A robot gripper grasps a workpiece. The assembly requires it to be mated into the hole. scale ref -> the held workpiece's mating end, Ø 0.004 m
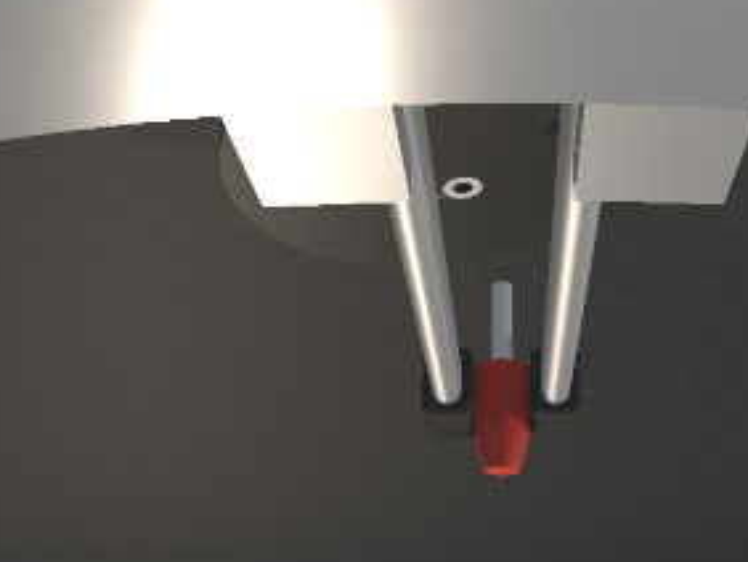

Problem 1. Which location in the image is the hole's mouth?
(462, 187)
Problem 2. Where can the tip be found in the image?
(502, 283)
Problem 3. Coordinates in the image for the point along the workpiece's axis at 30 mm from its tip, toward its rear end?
(502, 428)
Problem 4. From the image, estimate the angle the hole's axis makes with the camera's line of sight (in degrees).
58°
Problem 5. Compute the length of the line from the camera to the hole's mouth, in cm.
19.4 cm
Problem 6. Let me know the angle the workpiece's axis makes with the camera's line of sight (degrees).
64°
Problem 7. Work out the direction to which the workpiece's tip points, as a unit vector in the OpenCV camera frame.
[0.01, -0.97, 0.25]
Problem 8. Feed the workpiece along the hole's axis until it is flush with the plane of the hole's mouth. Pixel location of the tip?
(492, 197)
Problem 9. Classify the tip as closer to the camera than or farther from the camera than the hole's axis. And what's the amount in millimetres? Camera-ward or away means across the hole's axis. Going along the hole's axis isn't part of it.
farther, 4.9 mm
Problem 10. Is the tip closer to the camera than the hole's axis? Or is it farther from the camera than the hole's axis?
farther
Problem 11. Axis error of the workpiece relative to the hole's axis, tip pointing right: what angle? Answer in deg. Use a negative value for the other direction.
6
